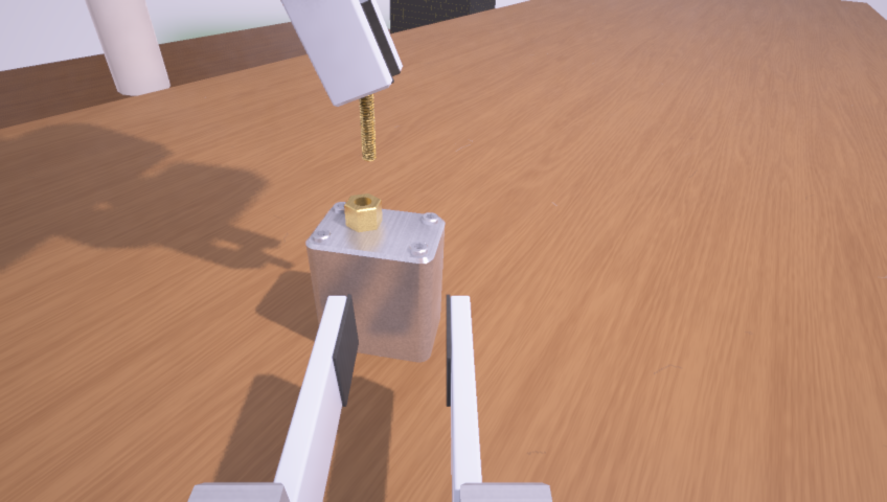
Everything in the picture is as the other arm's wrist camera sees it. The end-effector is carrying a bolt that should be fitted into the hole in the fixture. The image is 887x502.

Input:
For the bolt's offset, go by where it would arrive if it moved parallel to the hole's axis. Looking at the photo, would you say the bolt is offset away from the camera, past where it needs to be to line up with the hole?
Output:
Yes
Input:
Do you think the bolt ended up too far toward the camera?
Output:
No
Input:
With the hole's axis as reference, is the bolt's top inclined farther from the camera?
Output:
No
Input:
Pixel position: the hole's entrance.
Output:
(362, 201)
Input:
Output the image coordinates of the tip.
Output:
(369, 158)
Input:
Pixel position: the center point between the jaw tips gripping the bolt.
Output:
(370, 87)
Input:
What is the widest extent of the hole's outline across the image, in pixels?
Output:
18 px
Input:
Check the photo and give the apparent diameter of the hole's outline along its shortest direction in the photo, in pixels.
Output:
9 px
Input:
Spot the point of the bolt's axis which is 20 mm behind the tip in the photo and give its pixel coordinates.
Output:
(366, 104)
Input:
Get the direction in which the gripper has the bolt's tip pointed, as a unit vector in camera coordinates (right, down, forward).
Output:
[-0.06, 0.77, 0.64]
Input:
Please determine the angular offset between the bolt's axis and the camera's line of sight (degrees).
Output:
61 degrees
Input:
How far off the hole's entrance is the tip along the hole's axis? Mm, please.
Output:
12.8 mm
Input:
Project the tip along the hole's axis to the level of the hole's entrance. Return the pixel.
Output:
(371, 190)
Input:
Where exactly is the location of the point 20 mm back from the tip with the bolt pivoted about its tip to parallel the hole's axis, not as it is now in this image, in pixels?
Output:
(366, 102)
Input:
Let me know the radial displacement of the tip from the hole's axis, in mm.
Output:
8.8 mm
